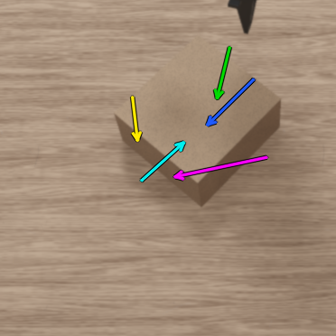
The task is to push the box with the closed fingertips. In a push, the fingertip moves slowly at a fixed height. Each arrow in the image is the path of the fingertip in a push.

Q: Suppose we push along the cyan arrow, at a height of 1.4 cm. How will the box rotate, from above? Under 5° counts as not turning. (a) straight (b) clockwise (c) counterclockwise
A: a
